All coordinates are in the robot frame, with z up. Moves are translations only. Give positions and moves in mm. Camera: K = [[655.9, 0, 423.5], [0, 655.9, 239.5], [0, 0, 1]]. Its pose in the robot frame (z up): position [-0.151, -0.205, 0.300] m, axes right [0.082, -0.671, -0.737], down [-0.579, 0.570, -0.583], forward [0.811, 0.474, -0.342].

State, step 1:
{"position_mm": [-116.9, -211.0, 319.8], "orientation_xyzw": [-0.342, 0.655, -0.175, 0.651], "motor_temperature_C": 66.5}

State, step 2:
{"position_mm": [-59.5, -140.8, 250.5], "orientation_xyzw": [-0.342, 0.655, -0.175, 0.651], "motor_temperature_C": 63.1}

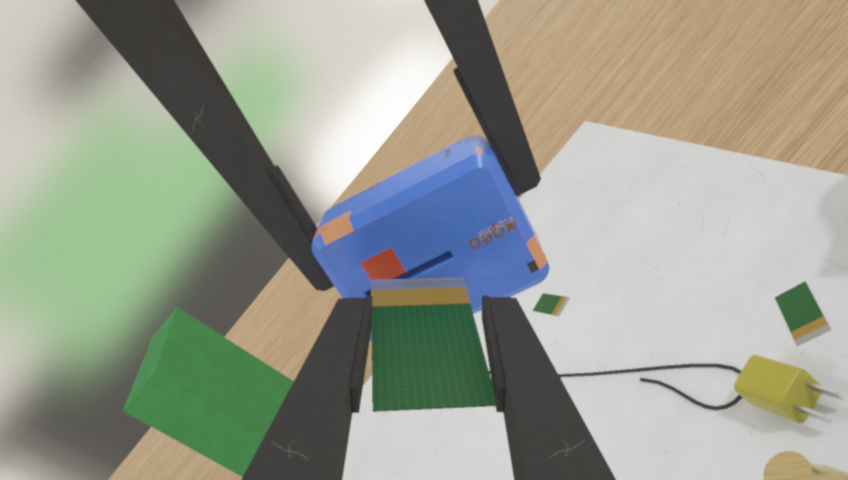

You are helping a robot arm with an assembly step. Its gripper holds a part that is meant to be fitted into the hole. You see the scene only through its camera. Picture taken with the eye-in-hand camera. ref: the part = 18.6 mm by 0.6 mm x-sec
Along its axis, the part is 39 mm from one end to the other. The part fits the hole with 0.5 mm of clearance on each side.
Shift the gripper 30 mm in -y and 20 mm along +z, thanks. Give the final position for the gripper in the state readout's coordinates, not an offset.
[-59.5, -170.8, 270.5]
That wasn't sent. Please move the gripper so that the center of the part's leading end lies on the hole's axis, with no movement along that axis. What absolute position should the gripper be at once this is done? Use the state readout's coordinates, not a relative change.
[-59.5, -140.0, 252.2]
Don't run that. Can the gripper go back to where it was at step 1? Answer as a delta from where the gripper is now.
[-57.4, -70.2, 69.3]
